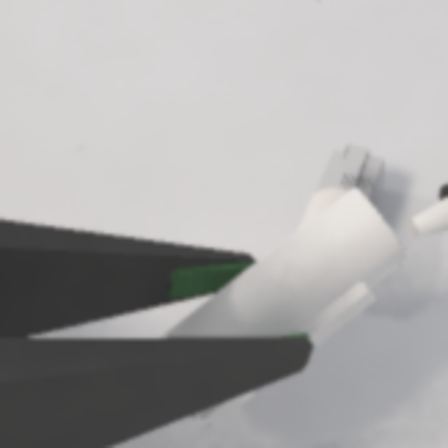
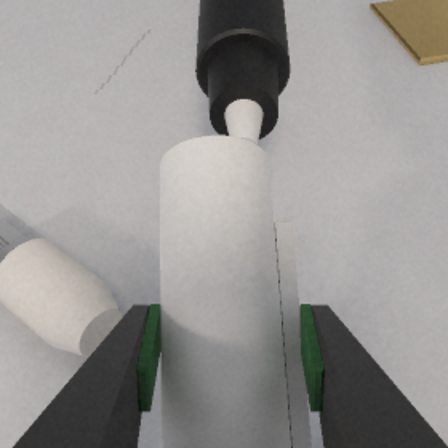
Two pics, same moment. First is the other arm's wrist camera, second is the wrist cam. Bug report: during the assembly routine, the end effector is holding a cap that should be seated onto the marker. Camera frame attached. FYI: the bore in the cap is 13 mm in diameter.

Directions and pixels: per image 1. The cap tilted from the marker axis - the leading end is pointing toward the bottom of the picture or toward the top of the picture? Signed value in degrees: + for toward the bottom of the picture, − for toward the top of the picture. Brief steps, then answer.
Leading end at (382, 222)
30 mm back along its center line: (251, 324)
If it were straight, that would be at (229, 285)
The difference has a component of 44.2 px toward the bottom of the picture
At about 5.7 px/mm, that's 44.2 / 5.7 = 7.8 mm
Its tail end leans asin(7.8 / 30) = 15° that way, so its leading end points toward the top of the picture
=> -15
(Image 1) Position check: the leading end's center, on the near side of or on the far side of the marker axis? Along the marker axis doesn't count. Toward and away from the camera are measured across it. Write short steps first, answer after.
Image 1: leading end at (382, 222), marker at (414, 229)
Image 2: leading end at (214, 164), marker at (244, 146)
Let g be the gap along the axis, d the offset away from image 1's camera, and s the offset downward in image 1
s ≈ -3.3 mm
In image 1 it looks 4.9 mm out along the axis: 0.95 g + 0.32 d = 4.9
In image 2 it looks -4.4 mm across the axis (right is positive): -0.68 d + 0.73 s = -4.4
Solving: g = 4.2 mm, d = 2.9 mm
=> Far side
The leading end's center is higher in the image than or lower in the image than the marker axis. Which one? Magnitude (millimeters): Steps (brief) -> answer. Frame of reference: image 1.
Leading end at (382, 222), marker at (414, 229)
Gap along the axis ≈ 4.3 mm
Pushed straight on, it lands at (403, 214)
Its miss has a component of 18.2 px toward the top of the picture
Scale that way ≈ 5.51 px/mm
Offset = 18.2 / 5.51 = 3.3 mm
=> Higher, 3.3 mm
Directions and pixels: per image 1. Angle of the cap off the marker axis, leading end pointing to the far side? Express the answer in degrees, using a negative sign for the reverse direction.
-14
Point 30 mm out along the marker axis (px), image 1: (263, 292)
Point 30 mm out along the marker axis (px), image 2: (247, 296)
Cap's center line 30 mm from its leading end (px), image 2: (222, 363)
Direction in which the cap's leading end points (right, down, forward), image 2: [-0.04, -0.89, 0.44]
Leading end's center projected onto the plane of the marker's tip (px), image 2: (215, 146)
